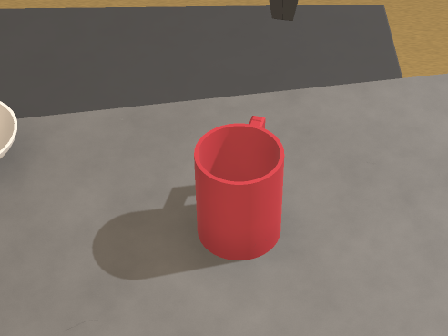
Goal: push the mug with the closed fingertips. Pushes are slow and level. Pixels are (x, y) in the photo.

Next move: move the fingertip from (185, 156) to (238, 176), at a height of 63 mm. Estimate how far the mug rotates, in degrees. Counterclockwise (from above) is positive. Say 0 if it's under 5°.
23
